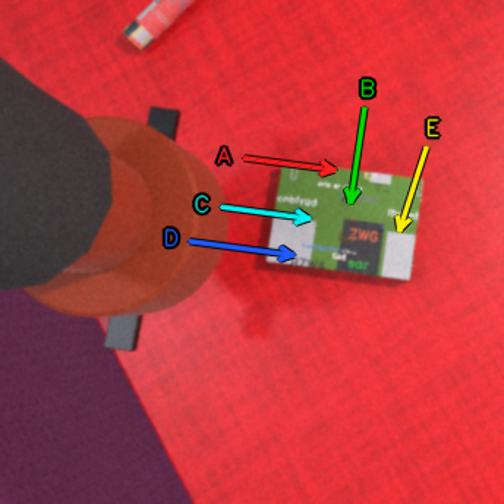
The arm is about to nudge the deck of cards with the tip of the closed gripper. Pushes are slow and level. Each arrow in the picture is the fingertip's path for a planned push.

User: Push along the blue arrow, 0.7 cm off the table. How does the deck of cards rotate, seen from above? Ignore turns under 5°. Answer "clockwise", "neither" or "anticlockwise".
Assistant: anticlockwise
